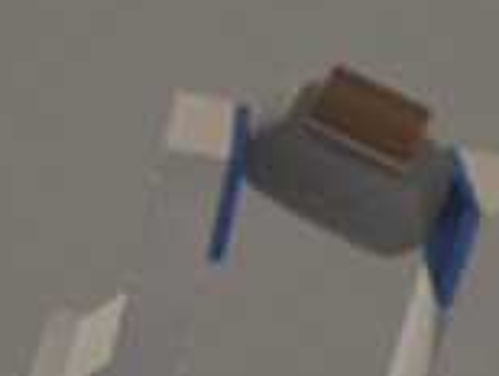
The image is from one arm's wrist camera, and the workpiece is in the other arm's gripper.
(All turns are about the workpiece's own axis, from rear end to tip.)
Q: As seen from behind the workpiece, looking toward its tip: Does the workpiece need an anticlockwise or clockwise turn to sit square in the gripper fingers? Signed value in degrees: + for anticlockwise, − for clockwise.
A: -18
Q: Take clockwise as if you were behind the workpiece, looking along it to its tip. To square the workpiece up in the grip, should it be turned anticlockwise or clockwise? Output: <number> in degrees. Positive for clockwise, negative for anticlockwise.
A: +18
